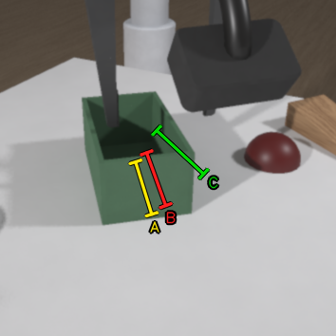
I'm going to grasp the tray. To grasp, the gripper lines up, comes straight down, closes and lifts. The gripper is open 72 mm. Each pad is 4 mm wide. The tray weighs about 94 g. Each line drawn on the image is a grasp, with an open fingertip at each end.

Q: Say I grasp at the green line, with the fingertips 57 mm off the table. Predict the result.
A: The fingers miss it, and close on air.
